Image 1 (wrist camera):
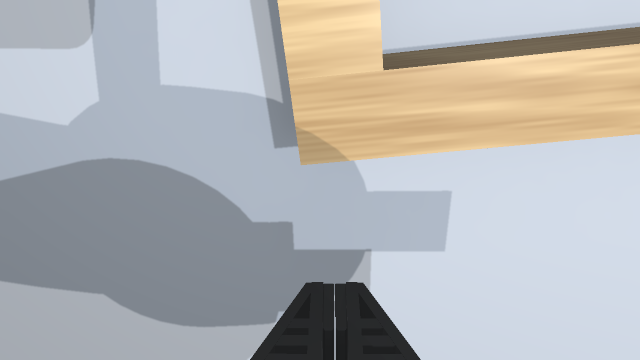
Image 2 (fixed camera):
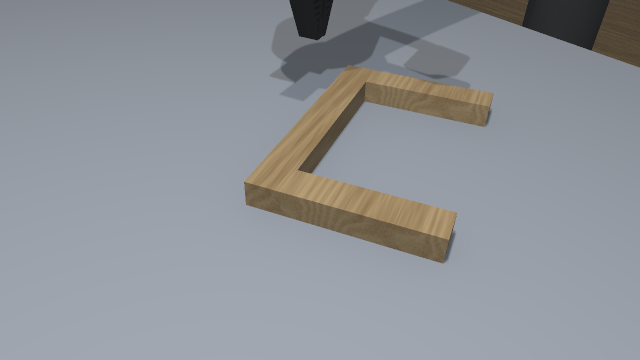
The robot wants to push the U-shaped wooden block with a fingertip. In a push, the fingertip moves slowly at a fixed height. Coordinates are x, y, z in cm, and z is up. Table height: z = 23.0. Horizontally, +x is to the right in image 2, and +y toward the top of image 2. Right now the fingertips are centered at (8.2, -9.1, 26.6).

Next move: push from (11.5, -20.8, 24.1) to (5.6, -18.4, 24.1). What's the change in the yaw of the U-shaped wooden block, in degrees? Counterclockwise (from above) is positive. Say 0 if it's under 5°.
-14
